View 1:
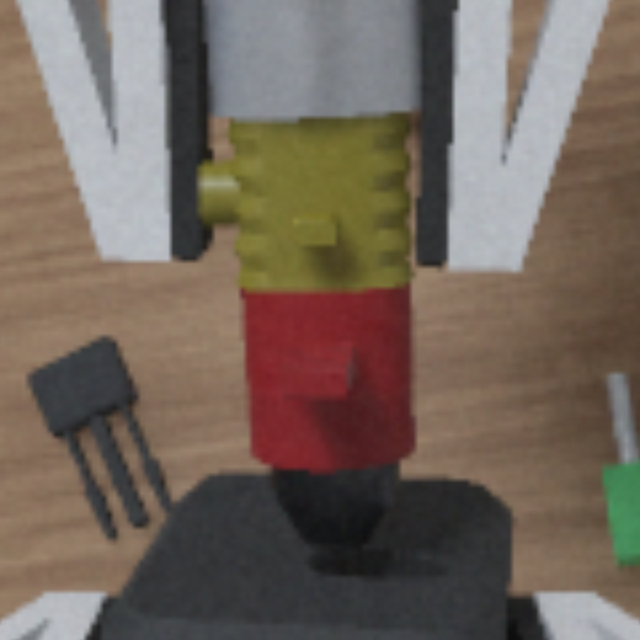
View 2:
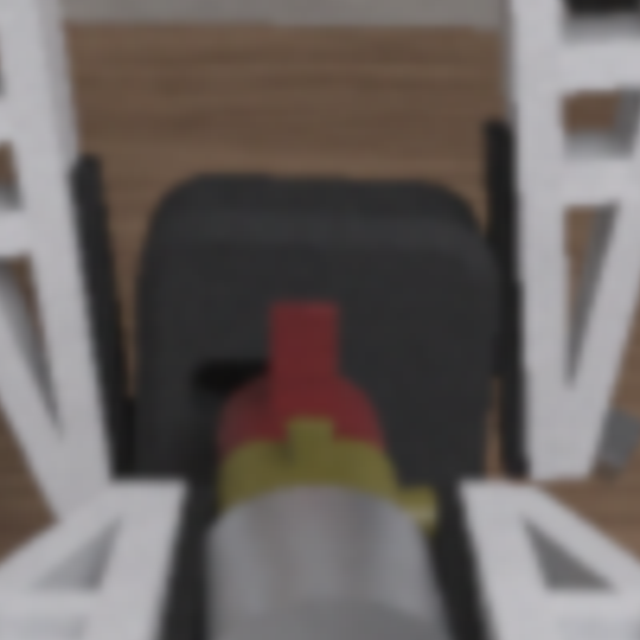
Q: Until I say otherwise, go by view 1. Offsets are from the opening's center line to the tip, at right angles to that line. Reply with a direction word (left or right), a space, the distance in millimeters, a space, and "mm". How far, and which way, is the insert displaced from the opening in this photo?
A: left 3.3 mm
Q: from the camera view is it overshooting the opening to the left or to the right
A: to the left
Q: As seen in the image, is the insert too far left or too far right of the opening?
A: Too far left
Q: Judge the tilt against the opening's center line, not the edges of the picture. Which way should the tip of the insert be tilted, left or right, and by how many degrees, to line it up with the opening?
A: Left, 2.4 degrees
